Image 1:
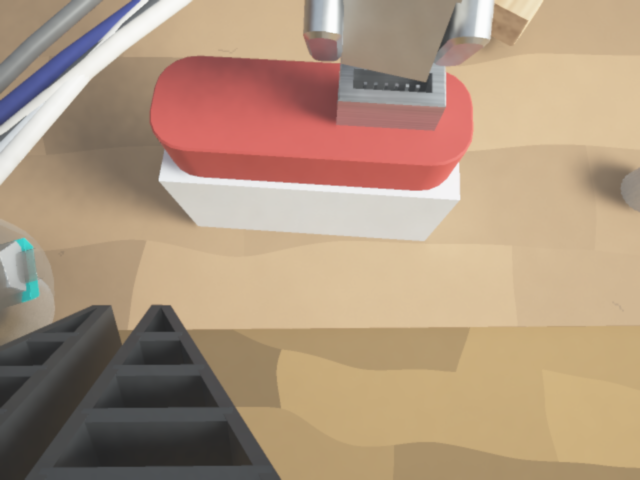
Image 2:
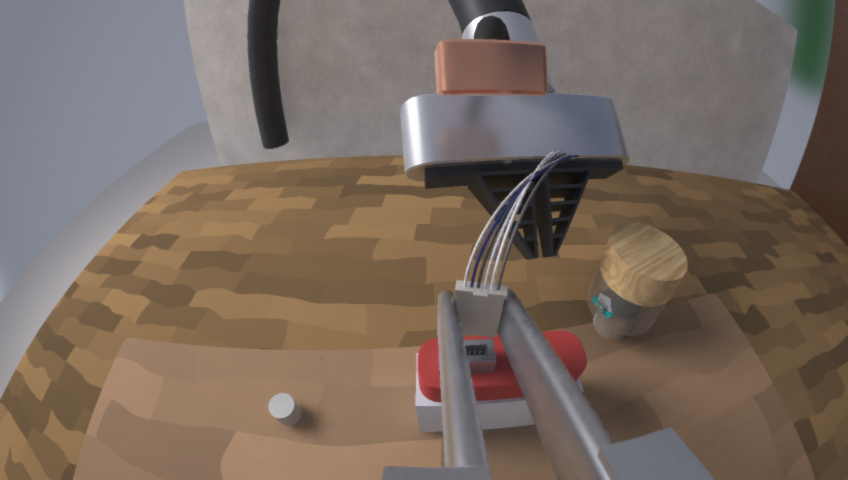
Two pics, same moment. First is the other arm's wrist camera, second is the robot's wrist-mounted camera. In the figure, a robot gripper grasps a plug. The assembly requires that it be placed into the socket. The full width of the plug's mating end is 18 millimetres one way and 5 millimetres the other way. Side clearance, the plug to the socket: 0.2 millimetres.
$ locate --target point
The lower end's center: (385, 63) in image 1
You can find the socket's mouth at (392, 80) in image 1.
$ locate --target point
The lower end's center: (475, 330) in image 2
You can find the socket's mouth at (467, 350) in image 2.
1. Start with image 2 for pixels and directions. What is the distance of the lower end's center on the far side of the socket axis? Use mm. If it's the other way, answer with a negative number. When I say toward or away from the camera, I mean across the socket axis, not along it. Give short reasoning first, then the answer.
Image 2: lower end at (475, 330), socket at (467, 350)
Image 1: lower end at (385, 63), socket at (392, 80)
Let g be the gap along the axis, d the offset away from image 2's camera, and s the offset to the right in image 2
s ≈ 2.3 mm
In image 2 it looks 8.7 mm out along the axis: 0.53 g + 0.85 d - 0.01 s = 8.7
In image 1 it looks 3.0 mm out along the axis: 0.6 g - 0.8 d = 3.0
Solving: g = 10.2 mm, d = 3.9 mm
So: 3.9
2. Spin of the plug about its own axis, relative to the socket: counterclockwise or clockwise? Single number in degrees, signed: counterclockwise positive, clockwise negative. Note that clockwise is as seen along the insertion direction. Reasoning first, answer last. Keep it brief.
Across its lower end, its midline runs from (454, 328) to (496, 333)
Matched to the socket, that would run from (454, 331) to (495, 330)
So it's rolled about 11° clockwise
So: -11
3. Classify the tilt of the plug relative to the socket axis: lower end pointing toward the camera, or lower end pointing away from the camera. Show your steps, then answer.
Lower end at (475, 330)
20 mm back along its center line: (480, 297)
If it were straight, that would be at (479, 300)
The difference has a component of 3.2 px away from the camera
At about 1.96 px/mm, that's 3.2 / 1.96 = 1.6 mm
Its upper end leans asin(1.6 / 20) = 5° that way, so its lower end points toward the camera
So: Toward
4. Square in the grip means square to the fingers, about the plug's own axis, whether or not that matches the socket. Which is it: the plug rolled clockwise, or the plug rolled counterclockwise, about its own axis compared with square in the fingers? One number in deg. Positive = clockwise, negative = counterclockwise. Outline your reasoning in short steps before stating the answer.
Across its lower end, its midline runs from (454, 328) to (496, 333)
Square in the fingers, that would run from (454, 331) to (495, 330)
So it's rolled about 11° clockwise
So: 11
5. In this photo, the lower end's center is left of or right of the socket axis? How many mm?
Right, 2.3 mm
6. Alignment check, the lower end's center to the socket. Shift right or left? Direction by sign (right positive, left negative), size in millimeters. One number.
-2.3
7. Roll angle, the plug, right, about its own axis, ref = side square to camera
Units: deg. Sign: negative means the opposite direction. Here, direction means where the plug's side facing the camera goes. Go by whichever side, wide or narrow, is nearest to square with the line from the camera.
1
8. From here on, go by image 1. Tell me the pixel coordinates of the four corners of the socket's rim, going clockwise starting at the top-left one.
(353, 68), (432, 73), (432, 93), (352, 88)
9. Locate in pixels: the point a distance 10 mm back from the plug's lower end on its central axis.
(392, 31)
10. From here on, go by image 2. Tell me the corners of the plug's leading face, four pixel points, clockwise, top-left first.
(455, 324), (496, 328), (495, 337), (453, 332)
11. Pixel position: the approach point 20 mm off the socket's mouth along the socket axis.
(470, 324)
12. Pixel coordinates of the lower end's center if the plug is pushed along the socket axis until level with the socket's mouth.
(473, 343)
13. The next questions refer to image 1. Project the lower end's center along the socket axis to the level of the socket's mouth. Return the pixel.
(379, 92)
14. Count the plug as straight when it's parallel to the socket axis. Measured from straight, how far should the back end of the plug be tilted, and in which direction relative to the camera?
5°, away from the camera
